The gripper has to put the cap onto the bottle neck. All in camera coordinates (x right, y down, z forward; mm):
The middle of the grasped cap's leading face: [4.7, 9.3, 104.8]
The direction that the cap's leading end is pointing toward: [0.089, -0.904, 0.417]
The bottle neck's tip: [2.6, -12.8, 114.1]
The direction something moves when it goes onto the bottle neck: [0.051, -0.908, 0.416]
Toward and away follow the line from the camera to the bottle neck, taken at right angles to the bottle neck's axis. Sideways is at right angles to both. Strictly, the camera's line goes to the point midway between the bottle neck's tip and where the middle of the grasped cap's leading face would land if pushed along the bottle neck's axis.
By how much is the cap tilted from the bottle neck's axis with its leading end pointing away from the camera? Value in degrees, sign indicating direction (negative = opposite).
0
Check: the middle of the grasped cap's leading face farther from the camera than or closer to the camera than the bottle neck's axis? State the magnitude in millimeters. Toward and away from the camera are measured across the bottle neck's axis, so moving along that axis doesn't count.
Farther, 0.9 mm
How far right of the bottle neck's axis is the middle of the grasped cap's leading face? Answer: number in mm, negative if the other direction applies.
3.3
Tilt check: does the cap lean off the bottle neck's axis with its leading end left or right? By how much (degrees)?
Right, 2°
